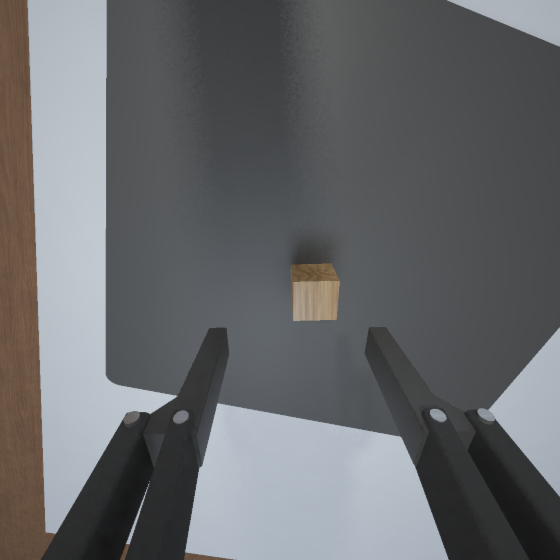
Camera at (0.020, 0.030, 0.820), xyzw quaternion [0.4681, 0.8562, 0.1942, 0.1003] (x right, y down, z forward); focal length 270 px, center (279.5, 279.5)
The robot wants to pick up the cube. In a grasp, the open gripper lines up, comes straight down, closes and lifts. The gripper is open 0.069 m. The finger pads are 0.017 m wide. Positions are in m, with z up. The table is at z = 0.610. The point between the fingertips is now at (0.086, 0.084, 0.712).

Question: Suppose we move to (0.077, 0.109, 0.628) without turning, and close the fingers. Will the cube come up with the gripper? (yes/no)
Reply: yes
